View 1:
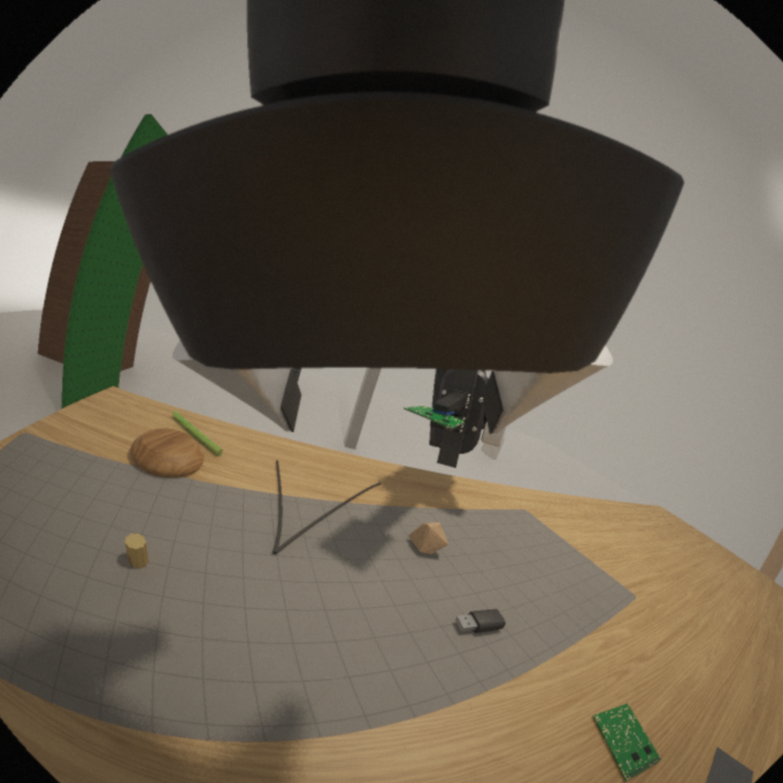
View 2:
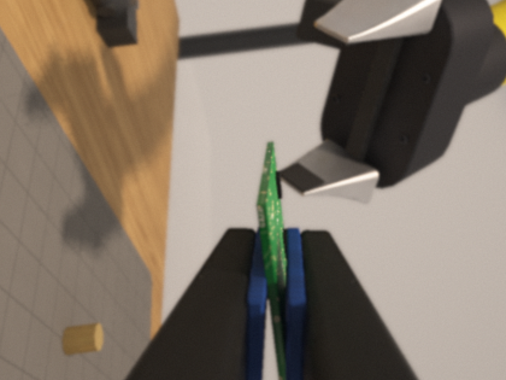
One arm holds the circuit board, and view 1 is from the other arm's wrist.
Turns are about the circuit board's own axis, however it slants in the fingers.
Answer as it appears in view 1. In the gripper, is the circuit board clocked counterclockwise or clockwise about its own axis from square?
clockwise
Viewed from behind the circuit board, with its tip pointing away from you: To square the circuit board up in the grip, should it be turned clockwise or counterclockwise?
clockwise
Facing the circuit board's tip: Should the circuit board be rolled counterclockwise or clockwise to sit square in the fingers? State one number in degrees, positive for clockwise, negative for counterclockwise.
-8
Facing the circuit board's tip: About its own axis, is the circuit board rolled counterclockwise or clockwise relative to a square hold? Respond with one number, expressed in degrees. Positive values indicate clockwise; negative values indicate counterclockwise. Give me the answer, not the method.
8
